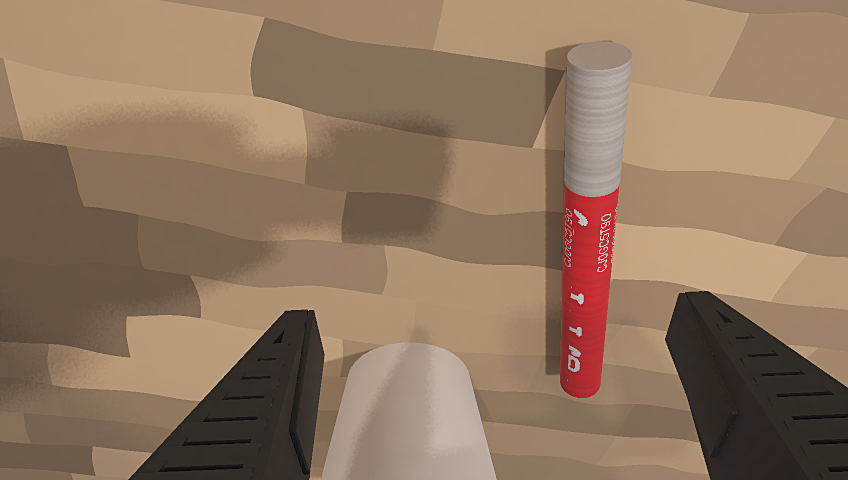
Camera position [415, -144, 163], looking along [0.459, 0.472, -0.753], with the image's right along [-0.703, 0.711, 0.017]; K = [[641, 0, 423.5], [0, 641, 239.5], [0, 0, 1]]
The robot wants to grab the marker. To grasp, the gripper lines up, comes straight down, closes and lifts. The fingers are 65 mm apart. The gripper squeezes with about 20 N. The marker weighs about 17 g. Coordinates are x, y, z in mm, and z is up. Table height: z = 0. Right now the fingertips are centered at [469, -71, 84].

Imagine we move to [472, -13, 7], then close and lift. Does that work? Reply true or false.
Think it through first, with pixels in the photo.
Open fingertips: [481, 233] and [685, 223]
Their height above the table: 7 mm
Way in: clear.
The fingers overlap it by 9 mm from their tips.
Width at the pads: 16 mm
Once gripped, the pads press on it head-on.
Weight: about 17 g
Center of mass: [587, 252], 10 mm horizontally from the middle of where it's gripped
The pads can hold that.
Answer: true

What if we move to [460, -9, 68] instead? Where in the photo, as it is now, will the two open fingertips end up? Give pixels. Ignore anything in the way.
[546, 378] and [815, 366]

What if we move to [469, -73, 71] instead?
[316, 273] and [642, 258]

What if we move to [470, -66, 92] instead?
[335, 378] and [695, 362]

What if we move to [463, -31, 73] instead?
[481, 360] and [774, 347]
